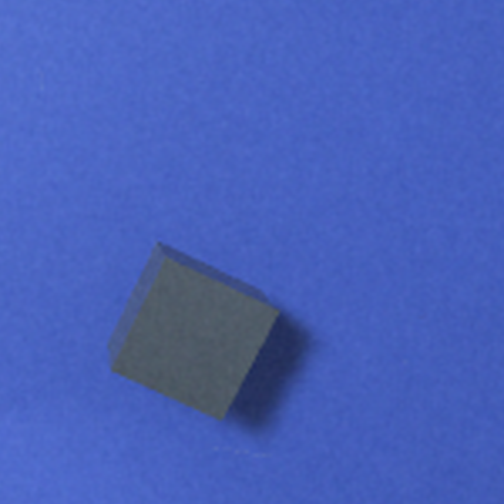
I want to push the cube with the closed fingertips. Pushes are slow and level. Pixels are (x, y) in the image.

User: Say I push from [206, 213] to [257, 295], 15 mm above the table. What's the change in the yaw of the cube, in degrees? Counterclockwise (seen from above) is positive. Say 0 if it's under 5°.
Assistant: -21
